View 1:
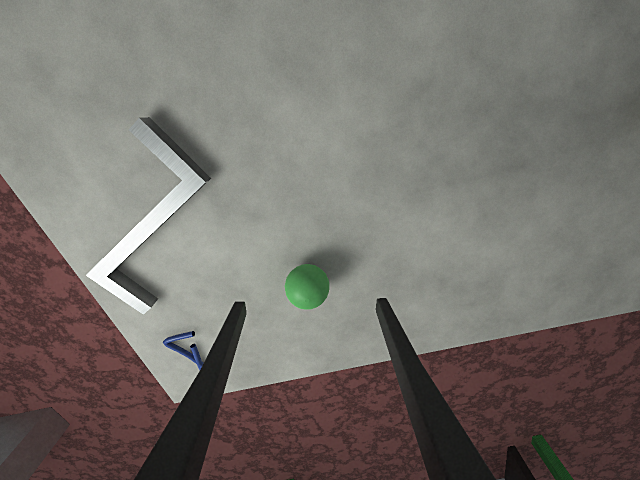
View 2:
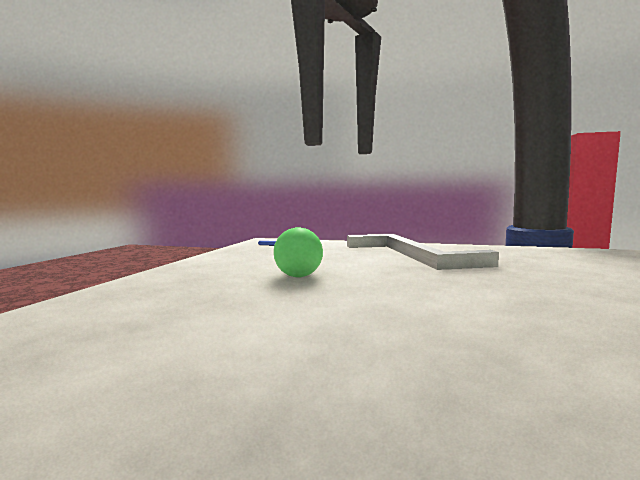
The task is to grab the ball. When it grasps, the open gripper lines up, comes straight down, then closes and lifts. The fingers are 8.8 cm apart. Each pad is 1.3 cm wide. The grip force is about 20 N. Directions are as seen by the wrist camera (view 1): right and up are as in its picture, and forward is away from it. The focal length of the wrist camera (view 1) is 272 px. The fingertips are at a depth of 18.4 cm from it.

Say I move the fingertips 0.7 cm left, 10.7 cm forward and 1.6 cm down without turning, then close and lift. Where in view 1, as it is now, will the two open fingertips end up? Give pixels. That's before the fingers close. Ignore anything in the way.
[266, 297] and [348, 295]

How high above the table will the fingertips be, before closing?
2.6 cm

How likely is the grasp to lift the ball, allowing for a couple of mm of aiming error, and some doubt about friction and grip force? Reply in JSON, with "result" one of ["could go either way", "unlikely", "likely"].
{"result": "likely"}

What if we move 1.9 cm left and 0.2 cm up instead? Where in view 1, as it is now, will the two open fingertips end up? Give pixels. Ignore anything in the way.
[216, 304] and [347, 301]

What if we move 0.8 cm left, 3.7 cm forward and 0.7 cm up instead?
[248, 287] and [356, 285]
